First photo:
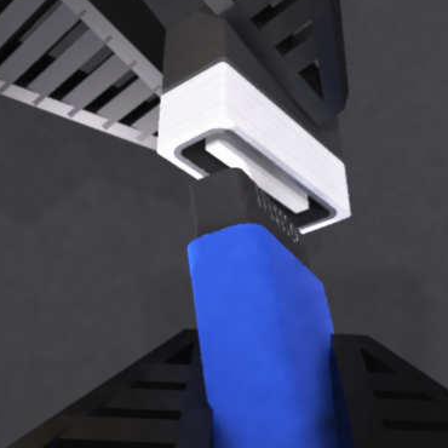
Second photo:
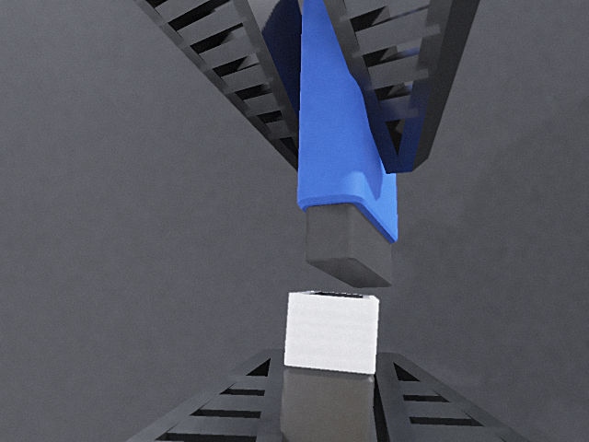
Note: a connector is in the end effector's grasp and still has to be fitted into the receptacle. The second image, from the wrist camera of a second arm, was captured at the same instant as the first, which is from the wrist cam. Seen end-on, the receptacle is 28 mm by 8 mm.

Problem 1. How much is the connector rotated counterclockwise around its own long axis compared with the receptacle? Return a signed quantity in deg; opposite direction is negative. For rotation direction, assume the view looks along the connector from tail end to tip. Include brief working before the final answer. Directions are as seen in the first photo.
Across its tip, its midline runs from (227, 219) to (275, 203)
Matched to the receptacle, that would run from (230, 221) to (272, 201)
So it's rolled about 15° clockwise
=> -15
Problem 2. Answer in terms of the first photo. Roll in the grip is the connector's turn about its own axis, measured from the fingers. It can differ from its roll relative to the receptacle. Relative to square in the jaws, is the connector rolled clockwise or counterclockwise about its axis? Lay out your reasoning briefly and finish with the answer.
Across its tip, its midline runs from (227, 219) to (275, 203)
Square in the fingers, that would run from (225, 215) to (277, 207)
So it's rolled about 22° counterclockwise
=> Counterclockwise
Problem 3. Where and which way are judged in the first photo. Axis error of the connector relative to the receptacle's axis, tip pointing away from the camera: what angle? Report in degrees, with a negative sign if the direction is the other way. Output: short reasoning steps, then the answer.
If it were straight, the connector would be seen about 59° from end-on
It's seen about 64° from end-on
Its tail end leans 64 - 59 = 5° away from the camera, so its tip points toward the camera
=> -5
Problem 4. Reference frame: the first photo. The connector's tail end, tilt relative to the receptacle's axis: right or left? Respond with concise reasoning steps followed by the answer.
Tip at (251, 211)
30 mm back along its center line: (292, 428)
If it were straight, that would be at (257, 427)
The difference has a component of 35.6 px right
At about 8.29 px/mm, that's 35.6 / 8.29 = 4.3 mm
Its tail end leans asin(4.3 / 30) = 8° that way, so its tip points left
=> Right
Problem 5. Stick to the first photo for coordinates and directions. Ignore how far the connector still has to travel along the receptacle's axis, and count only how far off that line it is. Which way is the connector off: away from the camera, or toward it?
away
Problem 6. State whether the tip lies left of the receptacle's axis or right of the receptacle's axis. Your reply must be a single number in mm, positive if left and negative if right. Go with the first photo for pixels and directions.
1.5
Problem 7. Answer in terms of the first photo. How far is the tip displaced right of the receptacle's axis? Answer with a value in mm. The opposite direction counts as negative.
-1.5
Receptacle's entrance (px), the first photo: (260, 185)
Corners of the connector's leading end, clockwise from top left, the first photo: (185, 182), (238, 163), (304, 234), (260, 248)
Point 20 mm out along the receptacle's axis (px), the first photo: (265, 315)
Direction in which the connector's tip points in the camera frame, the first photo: [-0.14, -0.85, 0.51]
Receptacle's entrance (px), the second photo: (338, 294)
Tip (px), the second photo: (353, 276)
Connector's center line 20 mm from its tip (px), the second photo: (353, 164)
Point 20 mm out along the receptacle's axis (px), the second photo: (346, 176)
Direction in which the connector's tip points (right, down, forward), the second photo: [-0.02, 0.96, -0.27]
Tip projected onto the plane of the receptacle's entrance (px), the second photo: (352, 295)
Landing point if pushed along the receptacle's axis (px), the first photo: (250, 192)
